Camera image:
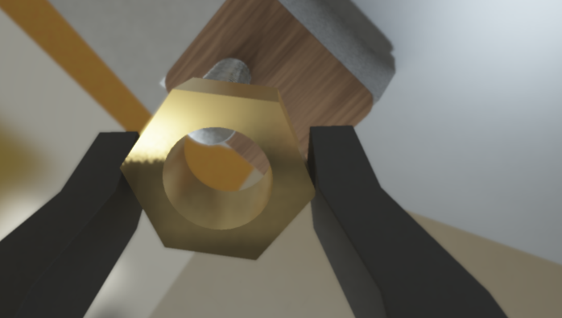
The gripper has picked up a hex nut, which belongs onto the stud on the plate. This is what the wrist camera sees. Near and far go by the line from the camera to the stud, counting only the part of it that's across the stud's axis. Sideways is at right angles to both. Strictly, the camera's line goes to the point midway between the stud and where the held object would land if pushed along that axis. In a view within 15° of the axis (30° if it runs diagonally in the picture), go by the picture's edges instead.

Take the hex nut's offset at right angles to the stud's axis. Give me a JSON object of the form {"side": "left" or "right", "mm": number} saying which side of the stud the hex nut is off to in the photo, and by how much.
{"side": "right", "mm": 8.2}

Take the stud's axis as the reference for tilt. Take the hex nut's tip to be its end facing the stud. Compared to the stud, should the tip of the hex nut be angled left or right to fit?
Left.

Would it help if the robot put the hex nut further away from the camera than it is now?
Yes

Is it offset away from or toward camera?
Toward

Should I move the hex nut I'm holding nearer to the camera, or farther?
I should move it farther.

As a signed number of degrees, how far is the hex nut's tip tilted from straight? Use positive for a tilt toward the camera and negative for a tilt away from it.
-2.6°
